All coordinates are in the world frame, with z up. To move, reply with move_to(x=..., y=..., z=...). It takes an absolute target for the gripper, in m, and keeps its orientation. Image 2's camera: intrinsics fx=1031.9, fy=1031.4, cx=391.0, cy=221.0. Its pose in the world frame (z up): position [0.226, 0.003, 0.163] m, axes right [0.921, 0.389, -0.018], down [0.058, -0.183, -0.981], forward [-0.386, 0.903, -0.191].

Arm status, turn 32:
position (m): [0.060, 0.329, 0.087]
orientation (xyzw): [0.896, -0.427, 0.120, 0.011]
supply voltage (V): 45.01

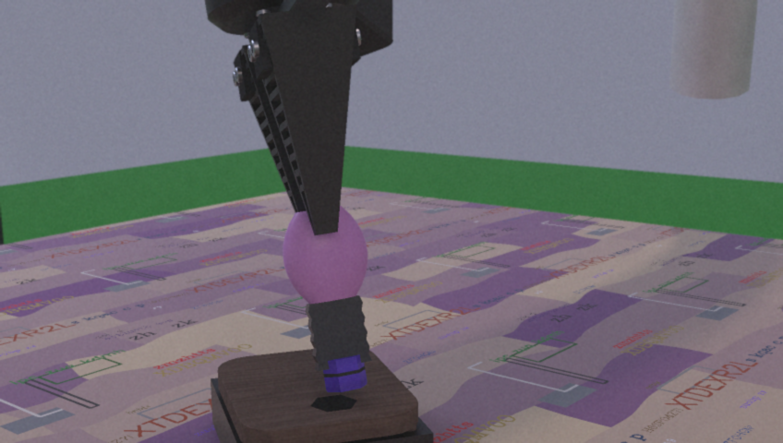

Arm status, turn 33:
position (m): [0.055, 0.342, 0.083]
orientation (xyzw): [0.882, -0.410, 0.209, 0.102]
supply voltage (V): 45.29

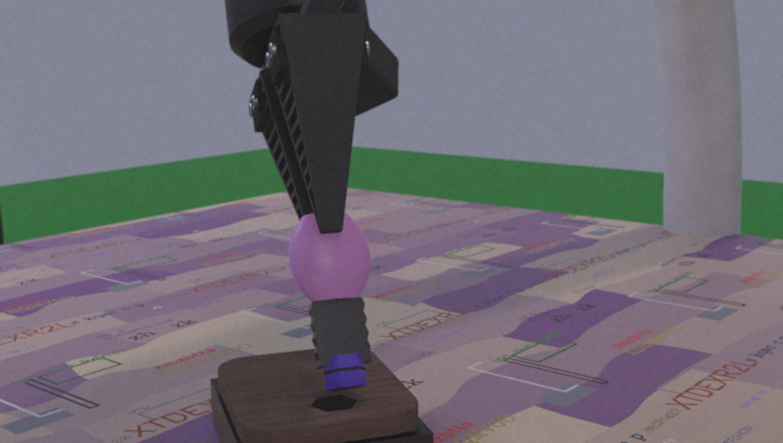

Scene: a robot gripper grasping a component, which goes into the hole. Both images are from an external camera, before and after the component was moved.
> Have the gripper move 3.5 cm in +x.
move_to(x=0.090, y=0.342, z=0.083)

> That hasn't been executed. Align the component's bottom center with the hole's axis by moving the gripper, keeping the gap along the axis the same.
move_to(x=0.051, y=0.339, z=0.083)

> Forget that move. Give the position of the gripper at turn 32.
[0.060, 0.329, 0.087]

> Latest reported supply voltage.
45.29 V
